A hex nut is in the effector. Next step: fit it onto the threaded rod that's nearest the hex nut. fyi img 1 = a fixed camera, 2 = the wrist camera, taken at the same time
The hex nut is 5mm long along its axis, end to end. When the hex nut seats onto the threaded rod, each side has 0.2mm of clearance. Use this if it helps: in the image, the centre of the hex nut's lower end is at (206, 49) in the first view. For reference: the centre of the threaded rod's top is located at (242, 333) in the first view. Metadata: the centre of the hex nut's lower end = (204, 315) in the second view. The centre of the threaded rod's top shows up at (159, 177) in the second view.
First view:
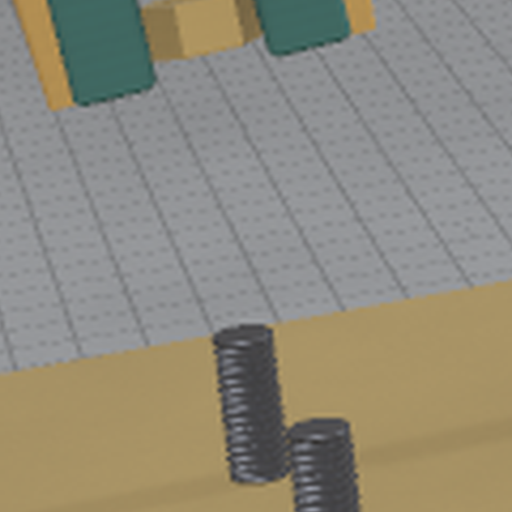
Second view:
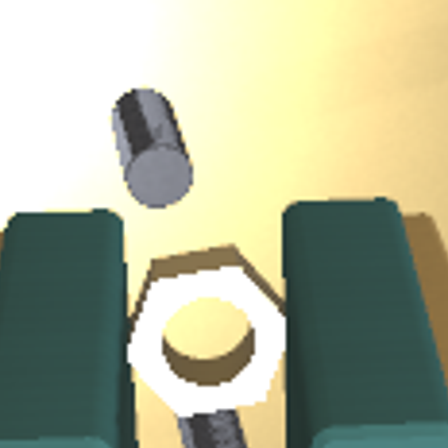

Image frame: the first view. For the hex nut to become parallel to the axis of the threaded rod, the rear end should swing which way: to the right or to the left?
Right
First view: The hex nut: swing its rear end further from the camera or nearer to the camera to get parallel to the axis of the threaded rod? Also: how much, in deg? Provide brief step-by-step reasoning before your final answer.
If it were straight, the hex nut would be seen about 76° from end-on
It's seen about 84° from end-on
Its rear end leans 84 - 76 = 8° further from the camera, so its leading end points nearer to the camera
Final answer: 8° nearer
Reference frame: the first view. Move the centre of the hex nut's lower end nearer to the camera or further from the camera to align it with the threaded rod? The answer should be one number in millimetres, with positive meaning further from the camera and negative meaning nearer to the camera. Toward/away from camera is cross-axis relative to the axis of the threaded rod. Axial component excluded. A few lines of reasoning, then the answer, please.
The first view: leading end at (206, 49), threaded rod at (242, 333)
The second view: leading end at (204, 315), threaded rod at (159, 177)
Let g be the gap along the axis, d the offset away from the first view's camera, and s the offset to the right in the first view
s ≈ 0.0 mm
In the first view it looks 26.4 mm out along the axis: 0.96 g + 0.3 d = 26.4
In the second view it looks 9.9 mm out along the axis: 0.41 g - 0.89 d + 0.22 s = 9.9
Solving: g = 27.1 mm, d = 1.4 mm
Final answer: -1.4
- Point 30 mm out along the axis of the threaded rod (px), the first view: (203, 24)
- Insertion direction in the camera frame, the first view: [0.10, 0.96, 0.26]
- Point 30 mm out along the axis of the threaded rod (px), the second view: (210, 353)
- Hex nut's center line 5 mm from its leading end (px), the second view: (208, 341)
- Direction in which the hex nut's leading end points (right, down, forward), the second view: [-0.06, -0.28, 0.96]
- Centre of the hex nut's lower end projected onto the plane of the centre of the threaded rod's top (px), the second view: (159, 162)
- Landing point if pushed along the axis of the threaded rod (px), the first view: (241, 329)
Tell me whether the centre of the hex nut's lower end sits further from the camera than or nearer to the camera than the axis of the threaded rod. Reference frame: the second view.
Nearer
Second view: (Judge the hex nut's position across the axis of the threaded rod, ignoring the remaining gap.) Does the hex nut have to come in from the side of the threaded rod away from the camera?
No
